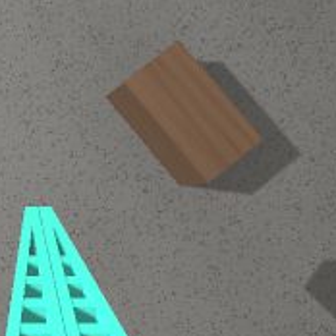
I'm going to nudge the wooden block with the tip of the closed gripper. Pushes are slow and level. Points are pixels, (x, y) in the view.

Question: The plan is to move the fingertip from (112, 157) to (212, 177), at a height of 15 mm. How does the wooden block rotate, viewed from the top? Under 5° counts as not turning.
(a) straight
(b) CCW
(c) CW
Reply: b
